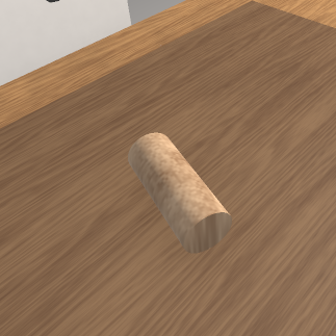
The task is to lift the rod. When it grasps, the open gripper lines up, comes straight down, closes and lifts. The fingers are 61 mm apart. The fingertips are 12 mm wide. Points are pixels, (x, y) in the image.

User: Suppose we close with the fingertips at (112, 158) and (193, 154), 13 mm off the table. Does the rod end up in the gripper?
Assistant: No
